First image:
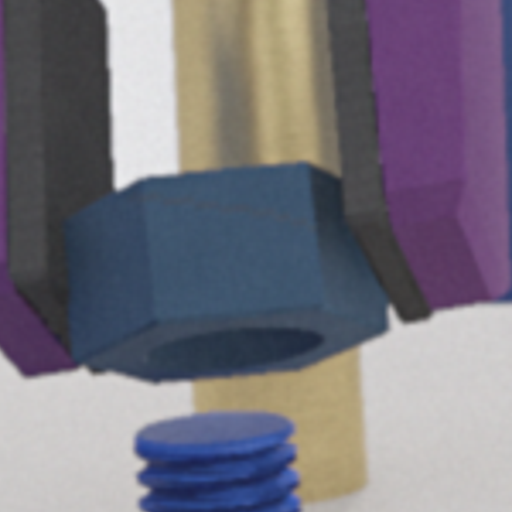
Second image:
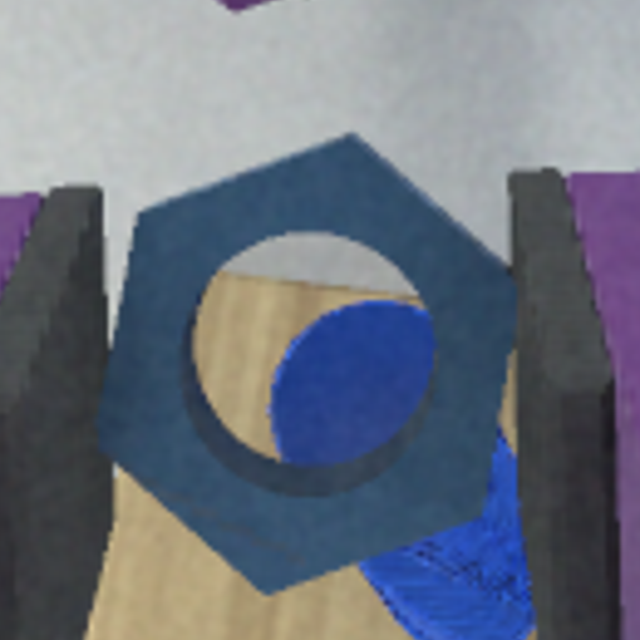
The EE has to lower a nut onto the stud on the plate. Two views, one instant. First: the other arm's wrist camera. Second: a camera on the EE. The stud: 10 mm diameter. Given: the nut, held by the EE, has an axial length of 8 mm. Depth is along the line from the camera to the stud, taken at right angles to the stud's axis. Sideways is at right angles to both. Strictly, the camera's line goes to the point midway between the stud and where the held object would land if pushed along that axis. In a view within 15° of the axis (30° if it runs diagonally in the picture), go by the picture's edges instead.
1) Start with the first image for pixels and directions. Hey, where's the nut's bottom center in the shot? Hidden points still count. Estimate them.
[233, 349]

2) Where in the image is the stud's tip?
[213, 426]

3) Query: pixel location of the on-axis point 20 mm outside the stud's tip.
[187, 86]

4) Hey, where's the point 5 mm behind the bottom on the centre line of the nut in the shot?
[224, 266]

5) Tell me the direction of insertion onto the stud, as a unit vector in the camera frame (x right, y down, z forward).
[0.08, 0.99, 0.14]

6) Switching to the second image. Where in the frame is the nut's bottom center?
[314, 342]

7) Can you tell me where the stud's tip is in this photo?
[373, 403]

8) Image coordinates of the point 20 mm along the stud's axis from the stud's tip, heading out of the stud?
[299, 274]

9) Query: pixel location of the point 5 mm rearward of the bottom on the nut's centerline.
[311, 354]

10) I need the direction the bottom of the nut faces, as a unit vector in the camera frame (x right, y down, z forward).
[0.00, 0.13, 0.99]

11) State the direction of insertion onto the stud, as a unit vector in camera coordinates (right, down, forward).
[0.13, 0.48, 0.87]

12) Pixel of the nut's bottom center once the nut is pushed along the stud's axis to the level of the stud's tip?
[331, 370]

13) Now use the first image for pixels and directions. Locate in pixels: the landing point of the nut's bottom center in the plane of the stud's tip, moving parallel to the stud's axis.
[239, 431]

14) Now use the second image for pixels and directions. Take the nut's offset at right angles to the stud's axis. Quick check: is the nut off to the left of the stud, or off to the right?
It's off to the left.

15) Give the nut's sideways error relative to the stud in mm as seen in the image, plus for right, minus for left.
-0.9 mm

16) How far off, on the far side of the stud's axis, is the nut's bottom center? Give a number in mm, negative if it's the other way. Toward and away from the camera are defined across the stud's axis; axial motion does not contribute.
+2.3

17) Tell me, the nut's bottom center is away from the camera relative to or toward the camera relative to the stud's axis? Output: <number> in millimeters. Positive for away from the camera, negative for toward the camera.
+2.3

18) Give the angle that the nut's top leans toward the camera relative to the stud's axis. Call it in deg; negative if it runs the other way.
+22

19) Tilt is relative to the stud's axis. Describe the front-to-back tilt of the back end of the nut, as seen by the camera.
Leaning toward the camera
